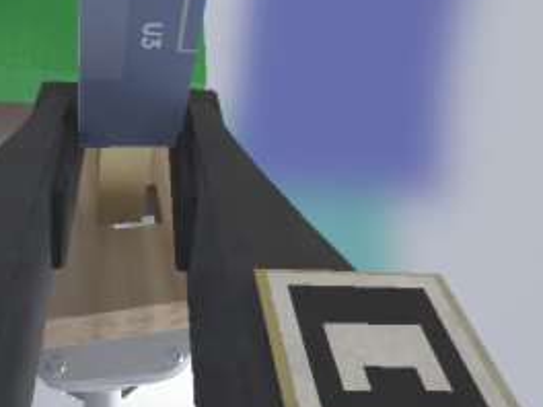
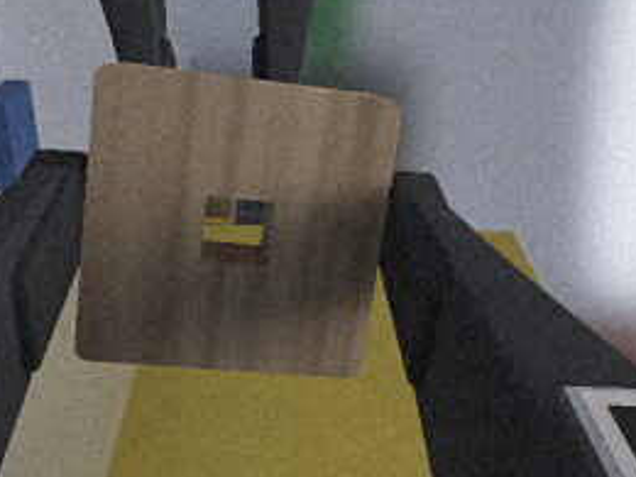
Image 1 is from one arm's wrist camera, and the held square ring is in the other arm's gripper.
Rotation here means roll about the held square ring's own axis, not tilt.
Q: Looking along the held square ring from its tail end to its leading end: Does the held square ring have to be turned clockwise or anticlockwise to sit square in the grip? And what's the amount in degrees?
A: Anticlockwise, 3.3°
